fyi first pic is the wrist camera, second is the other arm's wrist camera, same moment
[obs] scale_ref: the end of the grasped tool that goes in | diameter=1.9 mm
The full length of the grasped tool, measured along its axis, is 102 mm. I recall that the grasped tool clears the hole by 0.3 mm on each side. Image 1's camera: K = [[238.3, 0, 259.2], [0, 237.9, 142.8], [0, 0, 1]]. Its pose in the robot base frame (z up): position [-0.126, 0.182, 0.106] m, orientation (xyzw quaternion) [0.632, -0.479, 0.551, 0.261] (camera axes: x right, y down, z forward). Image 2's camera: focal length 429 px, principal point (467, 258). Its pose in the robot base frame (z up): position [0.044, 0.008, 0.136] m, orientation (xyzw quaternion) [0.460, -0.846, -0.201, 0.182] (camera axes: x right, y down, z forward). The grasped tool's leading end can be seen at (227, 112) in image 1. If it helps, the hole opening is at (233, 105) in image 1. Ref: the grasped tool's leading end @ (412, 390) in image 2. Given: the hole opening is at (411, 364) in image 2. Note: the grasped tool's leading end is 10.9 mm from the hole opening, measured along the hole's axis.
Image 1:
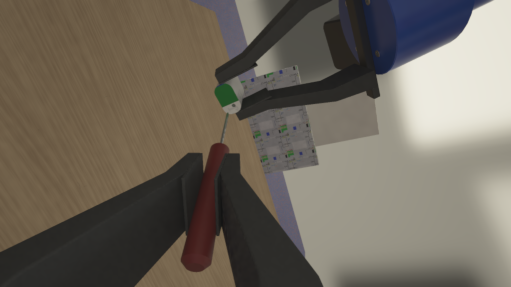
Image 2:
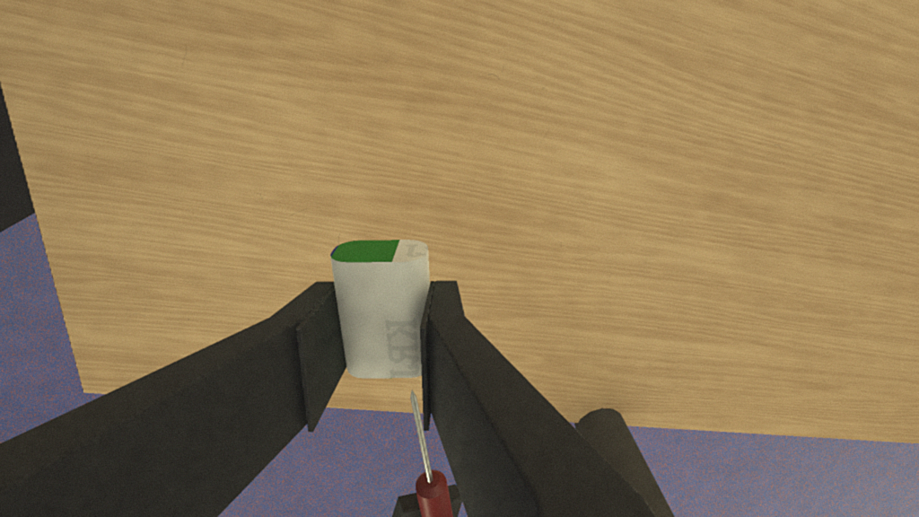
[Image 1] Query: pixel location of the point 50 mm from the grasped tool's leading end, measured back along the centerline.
(217, 162)
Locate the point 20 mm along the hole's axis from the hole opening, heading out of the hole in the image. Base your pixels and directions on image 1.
(230, 117)
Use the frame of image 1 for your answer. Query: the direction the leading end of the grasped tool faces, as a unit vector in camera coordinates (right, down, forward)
[0.00, -0.61, 0.80]
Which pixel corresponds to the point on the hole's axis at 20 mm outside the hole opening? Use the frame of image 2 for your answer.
(415, 421)
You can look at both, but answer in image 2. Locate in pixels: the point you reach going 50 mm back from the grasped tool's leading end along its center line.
(434, 502)
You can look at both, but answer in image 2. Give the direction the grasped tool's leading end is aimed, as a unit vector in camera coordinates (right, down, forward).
[-0.10, -0.89, -0.44]
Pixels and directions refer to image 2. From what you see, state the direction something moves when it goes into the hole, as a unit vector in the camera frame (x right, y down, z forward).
[0.00, -0.91, -0.42]
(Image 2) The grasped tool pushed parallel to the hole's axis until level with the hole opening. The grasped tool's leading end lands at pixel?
(409, 358)
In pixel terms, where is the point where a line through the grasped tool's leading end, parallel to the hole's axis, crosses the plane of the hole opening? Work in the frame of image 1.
(229, 106)
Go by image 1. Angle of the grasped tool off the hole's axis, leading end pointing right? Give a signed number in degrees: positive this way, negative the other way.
-2
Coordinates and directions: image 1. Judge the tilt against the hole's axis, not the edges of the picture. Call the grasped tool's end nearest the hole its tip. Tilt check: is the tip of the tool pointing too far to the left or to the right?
left
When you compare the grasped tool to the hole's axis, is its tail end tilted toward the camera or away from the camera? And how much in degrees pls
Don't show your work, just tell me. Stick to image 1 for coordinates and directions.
away, 5 degrees
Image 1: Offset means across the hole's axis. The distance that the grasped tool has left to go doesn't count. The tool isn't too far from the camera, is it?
Yes, it is.
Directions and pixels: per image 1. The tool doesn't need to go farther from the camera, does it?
No, it doesn't.
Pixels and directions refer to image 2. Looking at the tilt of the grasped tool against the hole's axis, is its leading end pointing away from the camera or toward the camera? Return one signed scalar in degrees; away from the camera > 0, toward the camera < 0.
-1
